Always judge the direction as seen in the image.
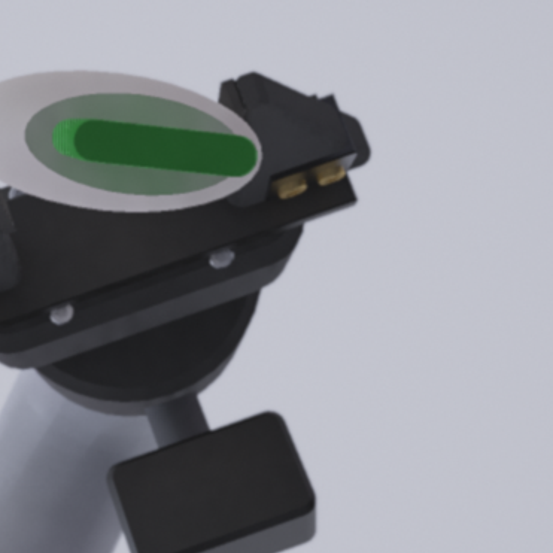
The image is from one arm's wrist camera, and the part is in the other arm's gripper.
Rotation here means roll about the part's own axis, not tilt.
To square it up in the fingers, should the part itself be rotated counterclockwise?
yes
